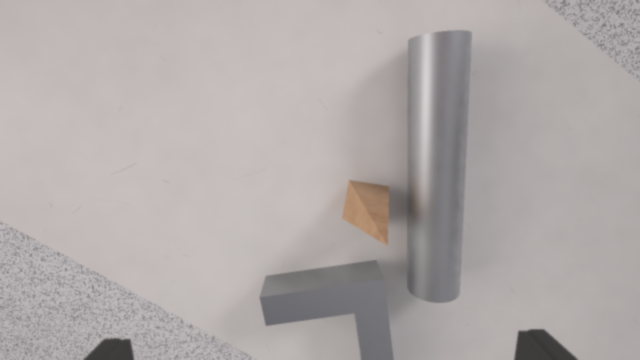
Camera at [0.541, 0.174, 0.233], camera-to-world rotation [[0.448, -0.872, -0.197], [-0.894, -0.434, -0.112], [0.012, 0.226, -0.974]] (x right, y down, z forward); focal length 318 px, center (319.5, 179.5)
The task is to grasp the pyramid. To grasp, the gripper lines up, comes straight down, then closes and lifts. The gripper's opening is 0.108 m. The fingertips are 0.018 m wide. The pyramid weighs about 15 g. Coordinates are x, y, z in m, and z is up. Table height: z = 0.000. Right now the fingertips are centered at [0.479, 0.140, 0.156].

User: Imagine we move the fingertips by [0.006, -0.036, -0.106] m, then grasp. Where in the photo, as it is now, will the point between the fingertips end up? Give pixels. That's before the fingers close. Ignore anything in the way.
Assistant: [376, 241]

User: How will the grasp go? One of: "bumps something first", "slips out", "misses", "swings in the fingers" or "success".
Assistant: success
